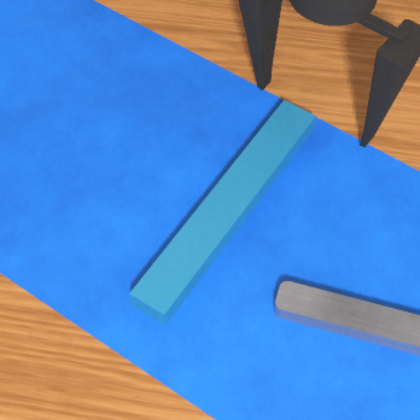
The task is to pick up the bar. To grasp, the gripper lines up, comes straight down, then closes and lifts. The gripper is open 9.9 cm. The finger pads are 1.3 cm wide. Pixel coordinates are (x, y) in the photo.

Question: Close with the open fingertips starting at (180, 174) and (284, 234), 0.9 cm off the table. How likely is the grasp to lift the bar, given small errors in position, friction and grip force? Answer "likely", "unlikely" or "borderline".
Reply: likely
